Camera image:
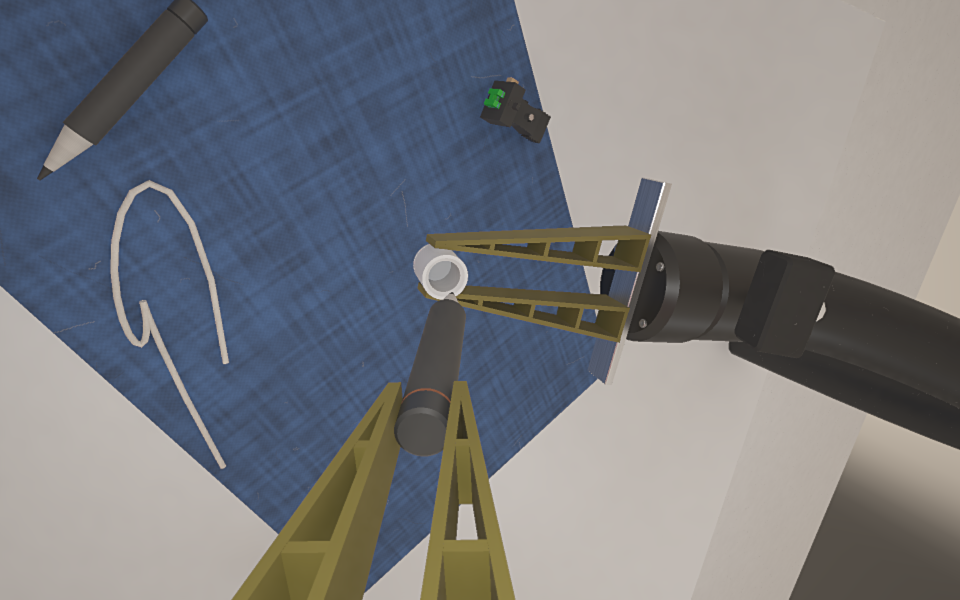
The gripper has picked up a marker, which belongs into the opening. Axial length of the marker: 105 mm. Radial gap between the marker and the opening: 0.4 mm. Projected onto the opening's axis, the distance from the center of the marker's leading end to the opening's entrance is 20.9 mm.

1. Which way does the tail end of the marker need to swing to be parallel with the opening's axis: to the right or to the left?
Right
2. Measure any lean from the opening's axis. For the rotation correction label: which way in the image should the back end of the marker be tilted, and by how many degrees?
Right, 18°
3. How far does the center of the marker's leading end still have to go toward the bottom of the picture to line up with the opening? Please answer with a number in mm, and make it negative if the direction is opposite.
-0.5
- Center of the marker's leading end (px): (452, 293)
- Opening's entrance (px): (445, 277)
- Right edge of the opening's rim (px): (461, 276)
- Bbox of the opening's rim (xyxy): [429, 261, 461, 293]
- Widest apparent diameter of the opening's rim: 33 px
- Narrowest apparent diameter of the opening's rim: 30 px
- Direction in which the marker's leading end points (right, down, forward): [0.02, -0.35, 0.94]
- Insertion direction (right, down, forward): [-0.29, -0.33, 0.90]
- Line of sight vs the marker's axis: 20°
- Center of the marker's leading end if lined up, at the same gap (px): (456, 291)
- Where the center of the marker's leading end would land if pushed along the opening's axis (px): (441, 279)
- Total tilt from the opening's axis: 18°
